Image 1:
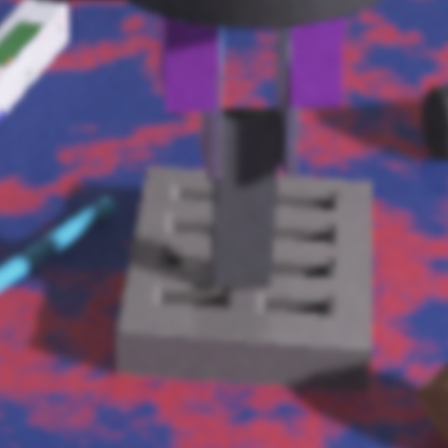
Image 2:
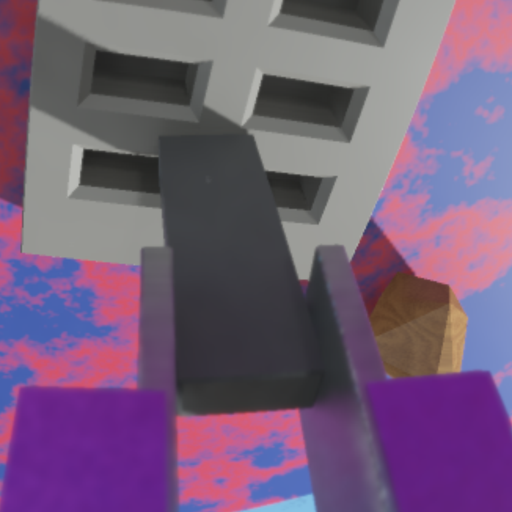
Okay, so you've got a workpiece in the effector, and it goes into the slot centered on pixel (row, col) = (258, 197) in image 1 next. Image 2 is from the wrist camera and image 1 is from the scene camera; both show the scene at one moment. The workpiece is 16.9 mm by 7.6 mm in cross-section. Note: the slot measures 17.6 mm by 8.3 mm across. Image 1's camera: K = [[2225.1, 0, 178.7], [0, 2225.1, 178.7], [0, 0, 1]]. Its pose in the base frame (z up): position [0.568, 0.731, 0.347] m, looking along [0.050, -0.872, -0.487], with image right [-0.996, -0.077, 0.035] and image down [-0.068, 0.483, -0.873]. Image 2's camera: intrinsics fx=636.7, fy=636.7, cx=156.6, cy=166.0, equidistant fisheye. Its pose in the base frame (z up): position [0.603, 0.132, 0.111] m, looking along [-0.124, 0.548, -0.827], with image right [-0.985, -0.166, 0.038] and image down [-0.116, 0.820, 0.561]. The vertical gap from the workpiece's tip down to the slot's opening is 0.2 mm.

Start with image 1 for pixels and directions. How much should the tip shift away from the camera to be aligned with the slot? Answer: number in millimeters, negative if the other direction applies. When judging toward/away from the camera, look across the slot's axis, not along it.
+12.2
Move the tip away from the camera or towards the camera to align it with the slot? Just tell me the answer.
away
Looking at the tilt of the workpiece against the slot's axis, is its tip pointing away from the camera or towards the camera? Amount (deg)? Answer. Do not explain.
towards, 1 degree
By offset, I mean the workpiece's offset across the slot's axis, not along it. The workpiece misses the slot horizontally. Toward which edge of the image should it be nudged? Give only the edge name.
left
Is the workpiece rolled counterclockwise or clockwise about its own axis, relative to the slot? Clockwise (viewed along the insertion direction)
counterclockwise
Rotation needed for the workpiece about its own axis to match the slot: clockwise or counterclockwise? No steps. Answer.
clockwise
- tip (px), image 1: (240, 281)
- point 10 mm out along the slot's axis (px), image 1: (198, 228)
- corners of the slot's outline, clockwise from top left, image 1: (168, 248), (228, 252), (226, 267), (165, 263)
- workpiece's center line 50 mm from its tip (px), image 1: (249, 125)
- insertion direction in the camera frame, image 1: [-0.04, 0.87, 0.49]
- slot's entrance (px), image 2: (144, 83)
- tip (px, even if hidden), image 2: (205, 151)
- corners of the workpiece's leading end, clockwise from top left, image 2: (161, 136), (249, 135), (247, 166), (161, 167)
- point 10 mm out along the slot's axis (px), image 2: (145, 112)
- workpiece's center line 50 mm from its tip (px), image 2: (246, 373)
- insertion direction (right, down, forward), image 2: [-0.04, -0.56, 0.83]
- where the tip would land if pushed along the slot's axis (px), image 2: (205, 151)
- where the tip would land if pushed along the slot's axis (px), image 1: (240, 282)
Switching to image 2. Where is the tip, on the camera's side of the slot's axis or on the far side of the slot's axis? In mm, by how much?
far side, 15.0 mm
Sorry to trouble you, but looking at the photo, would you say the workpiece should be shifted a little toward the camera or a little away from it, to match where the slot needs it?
toward
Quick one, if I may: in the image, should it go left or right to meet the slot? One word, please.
left
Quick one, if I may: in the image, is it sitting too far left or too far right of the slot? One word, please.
right
